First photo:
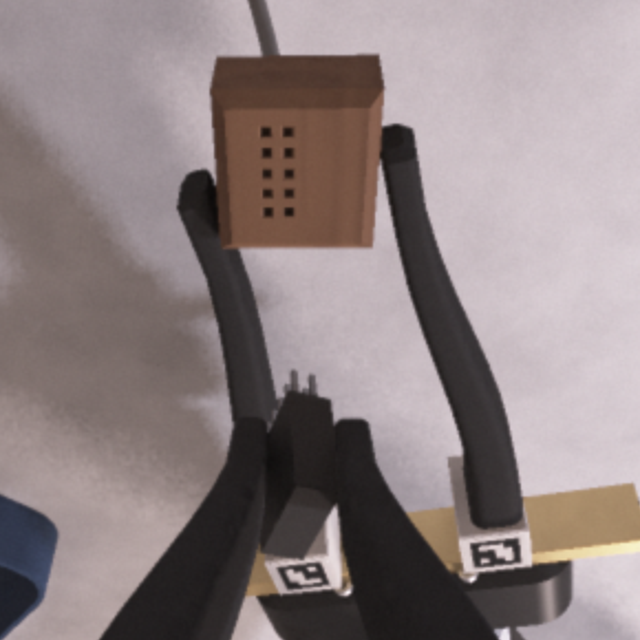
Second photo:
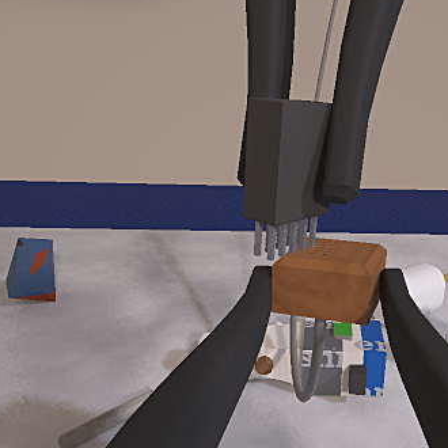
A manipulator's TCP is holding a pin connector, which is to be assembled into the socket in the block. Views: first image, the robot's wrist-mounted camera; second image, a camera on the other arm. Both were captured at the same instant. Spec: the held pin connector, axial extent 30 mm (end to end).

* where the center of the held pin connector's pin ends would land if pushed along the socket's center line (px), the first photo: (290, 369)
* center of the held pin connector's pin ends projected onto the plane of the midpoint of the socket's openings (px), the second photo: (284, 292)

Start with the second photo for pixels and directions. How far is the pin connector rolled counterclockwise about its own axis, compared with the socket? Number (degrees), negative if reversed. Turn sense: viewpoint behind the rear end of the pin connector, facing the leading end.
-19.4

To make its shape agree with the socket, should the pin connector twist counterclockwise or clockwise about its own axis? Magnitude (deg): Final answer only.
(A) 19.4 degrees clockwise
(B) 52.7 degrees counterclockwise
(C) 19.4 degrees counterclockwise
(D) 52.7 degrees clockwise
C
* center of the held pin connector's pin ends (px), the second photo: (285, 250)

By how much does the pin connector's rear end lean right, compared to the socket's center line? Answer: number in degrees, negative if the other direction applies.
3.3

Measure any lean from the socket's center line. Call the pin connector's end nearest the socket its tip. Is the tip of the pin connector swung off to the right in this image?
No.

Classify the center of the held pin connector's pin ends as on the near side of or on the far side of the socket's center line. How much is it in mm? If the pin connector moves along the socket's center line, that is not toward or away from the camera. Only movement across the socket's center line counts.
40 mm to the near side

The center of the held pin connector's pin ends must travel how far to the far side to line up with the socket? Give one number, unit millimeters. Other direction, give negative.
40
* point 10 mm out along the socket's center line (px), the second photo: (325, 213)
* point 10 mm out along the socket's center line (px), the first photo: (275, 204)
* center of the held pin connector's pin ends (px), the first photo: (290, 401)

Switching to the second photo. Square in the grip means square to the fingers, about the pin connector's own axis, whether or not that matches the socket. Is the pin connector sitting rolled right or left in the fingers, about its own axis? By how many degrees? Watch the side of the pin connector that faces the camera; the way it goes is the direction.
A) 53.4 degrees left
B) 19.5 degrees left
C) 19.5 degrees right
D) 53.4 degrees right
B
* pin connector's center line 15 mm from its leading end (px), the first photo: (294, 458)
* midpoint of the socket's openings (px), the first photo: (277, 173)

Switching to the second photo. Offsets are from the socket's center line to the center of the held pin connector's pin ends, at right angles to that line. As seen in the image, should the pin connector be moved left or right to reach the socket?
Right

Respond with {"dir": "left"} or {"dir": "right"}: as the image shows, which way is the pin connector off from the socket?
{"dir": "left"}

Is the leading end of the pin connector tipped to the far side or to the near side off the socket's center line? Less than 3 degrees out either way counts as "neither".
neither
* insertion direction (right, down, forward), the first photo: [0.03, -0.70, 0.72]
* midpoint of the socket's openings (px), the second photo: (323, 247)
